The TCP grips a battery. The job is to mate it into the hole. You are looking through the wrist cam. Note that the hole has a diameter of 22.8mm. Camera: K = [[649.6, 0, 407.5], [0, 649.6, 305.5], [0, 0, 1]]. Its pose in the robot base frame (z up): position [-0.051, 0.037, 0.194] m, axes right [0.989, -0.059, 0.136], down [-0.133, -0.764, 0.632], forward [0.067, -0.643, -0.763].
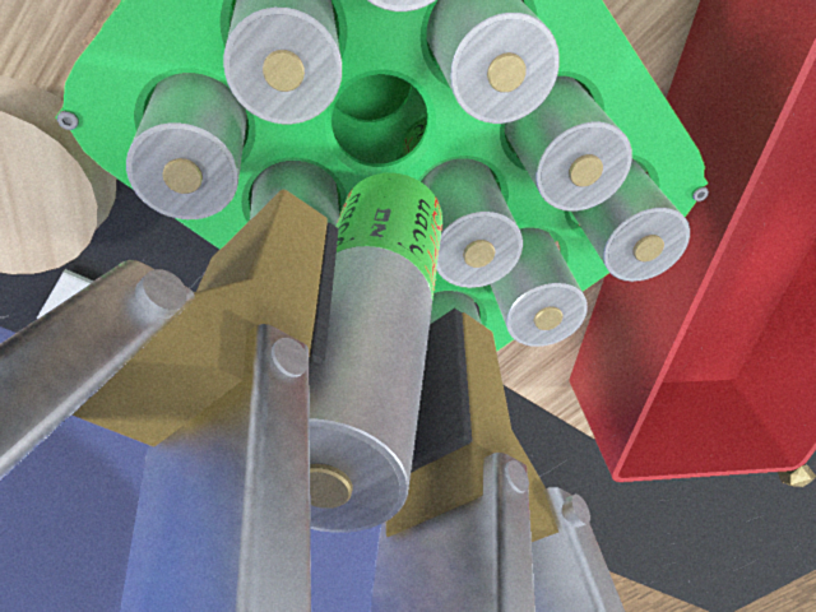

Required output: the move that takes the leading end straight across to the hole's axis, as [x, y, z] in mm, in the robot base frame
[1.0, 9.4, 0.0]
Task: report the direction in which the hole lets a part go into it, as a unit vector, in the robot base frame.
[0.00, 0.00, -1.00]
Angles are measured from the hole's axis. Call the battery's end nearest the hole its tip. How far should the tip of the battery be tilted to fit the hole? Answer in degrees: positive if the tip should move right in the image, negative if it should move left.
-13°
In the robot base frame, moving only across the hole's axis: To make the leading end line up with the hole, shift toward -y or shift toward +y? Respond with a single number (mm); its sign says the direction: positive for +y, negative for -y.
+9.4
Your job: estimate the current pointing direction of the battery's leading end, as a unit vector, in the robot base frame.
[0.23, -0.09, -0.97]
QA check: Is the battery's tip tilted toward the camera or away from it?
The tip is tilted 7° away from the camera.
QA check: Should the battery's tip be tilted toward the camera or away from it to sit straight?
The tip should be tilted 7° toward the camera.
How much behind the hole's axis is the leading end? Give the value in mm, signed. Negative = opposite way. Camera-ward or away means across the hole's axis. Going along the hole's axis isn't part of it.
+9.2
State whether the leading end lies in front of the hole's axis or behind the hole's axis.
Behind
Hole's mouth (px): [381, 125]
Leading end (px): [392, 218]
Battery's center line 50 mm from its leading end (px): [351, 375]
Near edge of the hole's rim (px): [370, 78]
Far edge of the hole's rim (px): [391, 168]
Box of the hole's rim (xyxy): [332, 77, 429, 169]
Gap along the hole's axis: 25.2 mm
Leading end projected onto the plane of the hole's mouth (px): [380, 162]
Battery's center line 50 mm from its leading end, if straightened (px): [431, 392]
